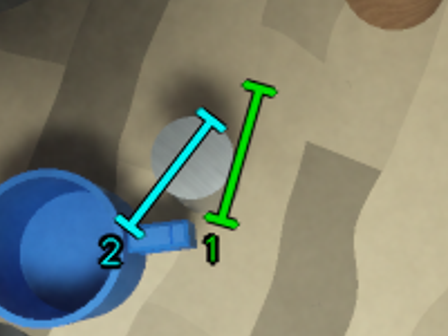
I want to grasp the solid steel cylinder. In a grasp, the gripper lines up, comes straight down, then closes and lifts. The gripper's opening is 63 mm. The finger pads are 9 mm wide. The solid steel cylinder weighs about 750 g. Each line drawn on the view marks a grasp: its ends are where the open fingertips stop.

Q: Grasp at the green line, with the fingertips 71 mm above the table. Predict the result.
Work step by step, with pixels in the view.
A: Open fingertips: (221, 220) and (259, 88)
Way in: clear.
The fingers overlap it by 27 mm from their tips.
They only catch its edge, so the first finger pushes it aside.
Answer: A finger catches its edge, and pushes it aside.
